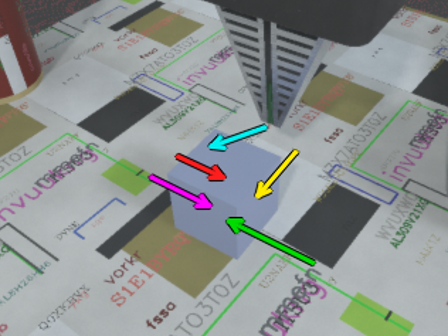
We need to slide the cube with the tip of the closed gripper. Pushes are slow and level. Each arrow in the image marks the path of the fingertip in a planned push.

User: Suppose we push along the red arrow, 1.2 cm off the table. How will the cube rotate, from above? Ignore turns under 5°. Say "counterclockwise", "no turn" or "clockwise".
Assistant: clockwise
